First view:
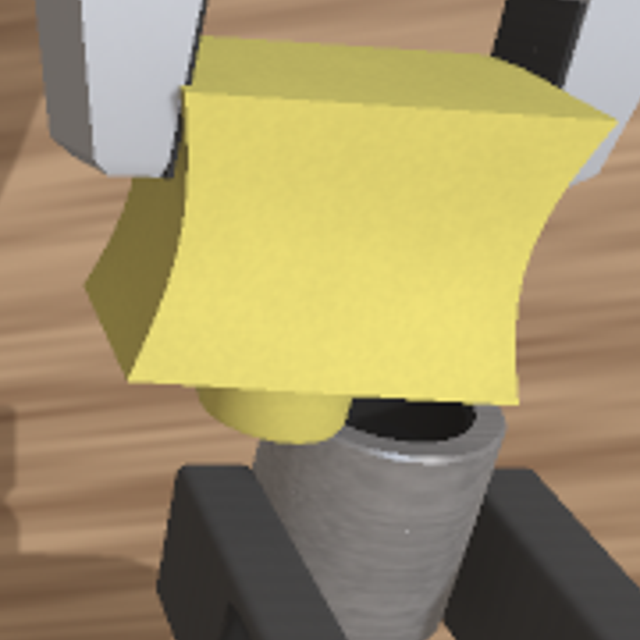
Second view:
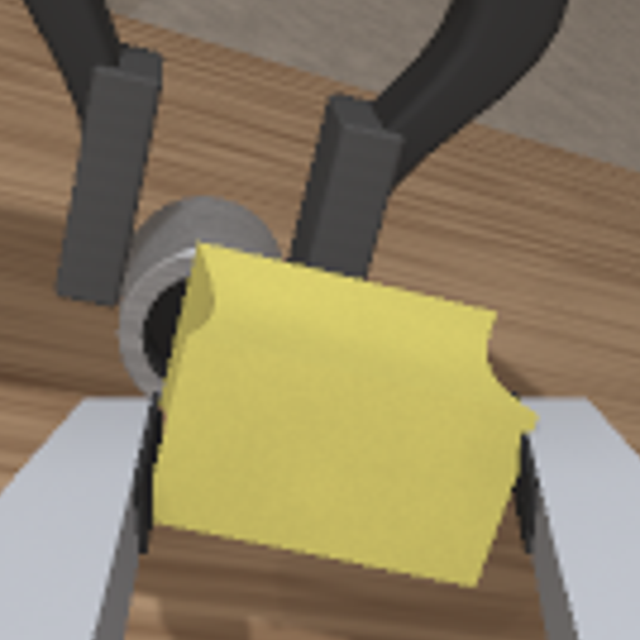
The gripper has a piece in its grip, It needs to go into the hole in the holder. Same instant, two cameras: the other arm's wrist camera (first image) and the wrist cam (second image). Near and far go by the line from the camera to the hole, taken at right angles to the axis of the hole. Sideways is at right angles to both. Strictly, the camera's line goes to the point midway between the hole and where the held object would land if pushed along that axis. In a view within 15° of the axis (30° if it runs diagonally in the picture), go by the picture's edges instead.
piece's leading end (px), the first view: [268, 408]
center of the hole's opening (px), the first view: [387, 396]
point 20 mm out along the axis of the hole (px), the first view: [440, 210]
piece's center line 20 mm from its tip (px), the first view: [318, 213]
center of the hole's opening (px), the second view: [210, 337]
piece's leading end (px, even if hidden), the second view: [324, 333]
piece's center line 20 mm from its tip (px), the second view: [332, 409]
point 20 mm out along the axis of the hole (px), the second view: [216, 404]
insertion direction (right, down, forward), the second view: [-0.12, -0.40, 0.91]
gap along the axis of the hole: 1 mm
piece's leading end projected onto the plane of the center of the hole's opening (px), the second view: [323, 331]
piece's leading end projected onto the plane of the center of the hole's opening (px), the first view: [266, 413]

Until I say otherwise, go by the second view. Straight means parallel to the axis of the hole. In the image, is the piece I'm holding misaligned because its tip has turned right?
Yes

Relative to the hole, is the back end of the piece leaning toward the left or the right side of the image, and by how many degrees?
Toward the left side, 4.3 degrees

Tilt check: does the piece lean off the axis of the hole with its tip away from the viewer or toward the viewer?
toward
